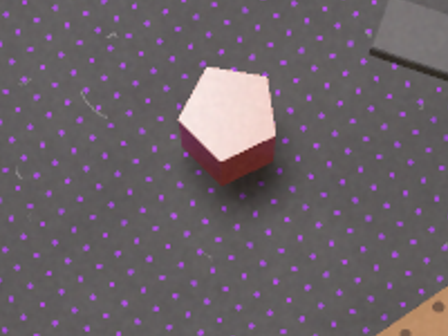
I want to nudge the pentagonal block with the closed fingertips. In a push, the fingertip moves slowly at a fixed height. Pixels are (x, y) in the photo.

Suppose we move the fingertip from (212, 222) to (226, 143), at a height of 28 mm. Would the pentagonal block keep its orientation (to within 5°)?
Yes.
